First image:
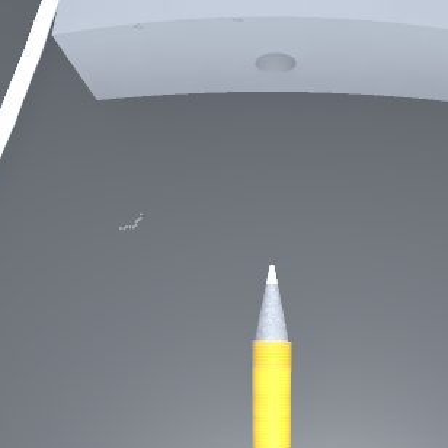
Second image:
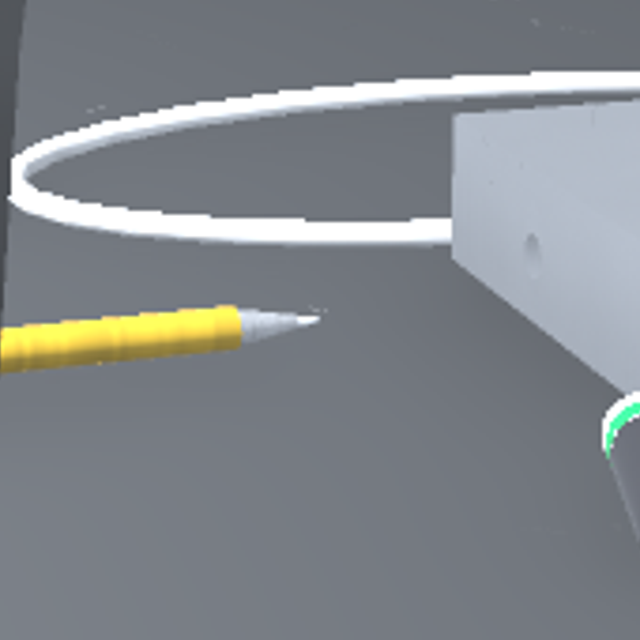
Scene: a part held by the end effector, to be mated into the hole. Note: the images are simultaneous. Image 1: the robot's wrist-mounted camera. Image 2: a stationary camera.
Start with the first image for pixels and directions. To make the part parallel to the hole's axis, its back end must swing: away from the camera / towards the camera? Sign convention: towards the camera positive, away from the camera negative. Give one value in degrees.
0
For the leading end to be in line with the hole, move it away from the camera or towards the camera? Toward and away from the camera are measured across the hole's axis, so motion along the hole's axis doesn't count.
Towards
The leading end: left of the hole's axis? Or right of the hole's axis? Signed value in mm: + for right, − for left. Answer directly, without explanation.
-0.7
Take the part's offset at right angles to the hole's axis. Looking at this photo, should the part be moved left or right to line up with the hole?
It should be moved right.
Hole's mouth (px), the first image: (275, 63)
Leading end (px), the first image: (271, 265)
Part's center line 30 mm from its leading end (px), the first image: (271, 414)
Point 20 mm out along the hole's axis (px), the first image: (275, 149)
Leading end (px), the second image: (317, 319)
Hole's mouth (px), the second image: (533, 256)
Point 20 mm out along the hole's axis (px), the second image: (431, 266)
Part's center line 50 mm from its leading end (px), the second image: (45, 347)
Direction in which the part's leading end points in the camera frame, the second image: [0.91, -0.07, 0.40]
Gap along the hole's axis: 41.7 mm
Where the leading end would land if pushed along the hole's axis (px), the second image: (530, 298)
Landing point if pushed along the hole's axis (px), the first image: (272, 82)
